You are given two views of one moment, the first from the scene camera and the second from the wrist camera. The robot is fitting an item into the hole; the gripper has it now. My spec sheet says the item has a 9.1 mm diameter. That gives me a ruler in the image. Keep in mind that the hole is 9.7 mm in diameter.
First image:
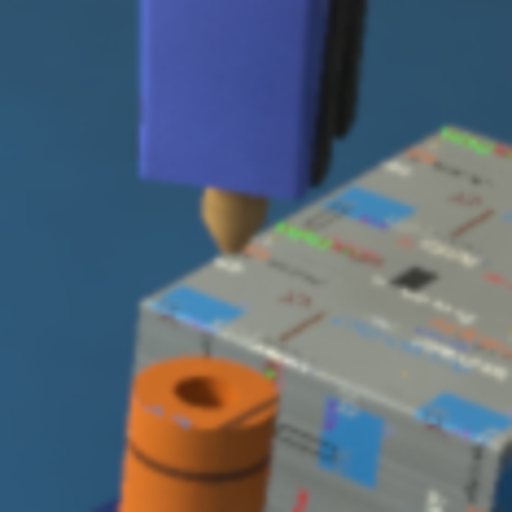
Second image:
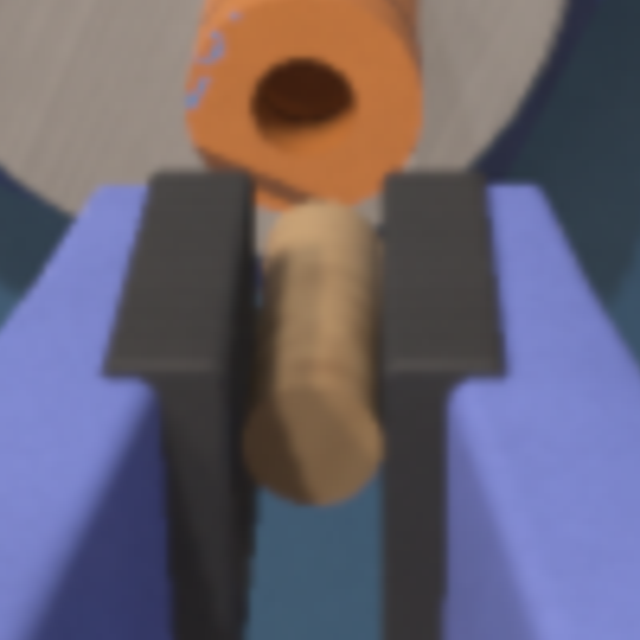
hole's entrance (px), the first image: [206, 392]
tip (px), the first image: [232, 250]
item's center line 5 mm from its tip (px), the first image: [235, 219]
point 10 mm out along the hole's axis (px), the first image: [212, 333]
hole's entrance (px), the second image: [303, 107]
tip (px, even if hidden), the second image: [325, 226]
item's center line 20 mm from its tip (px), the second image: [318, 337]
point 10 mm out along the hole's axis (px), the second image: [299, 151]
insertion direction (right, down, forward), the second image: [0.00, -0.36, 0.93]
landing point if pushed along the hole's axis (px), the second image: [331, 117]
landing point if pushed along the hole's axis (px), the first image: [216, 385]
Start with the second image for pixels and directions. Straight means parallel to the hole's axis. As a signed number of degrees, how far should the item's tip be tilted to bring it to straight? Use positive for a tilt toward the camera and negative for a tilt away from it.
+2°
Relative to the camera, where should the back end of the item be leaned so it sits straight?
Away from the camera
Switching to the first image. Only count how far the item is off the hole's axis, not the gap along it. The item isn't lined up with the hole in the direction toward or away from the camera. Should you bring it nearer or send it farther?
Nearer
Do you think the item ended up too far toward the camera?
No
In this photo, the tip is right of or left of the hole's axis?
right
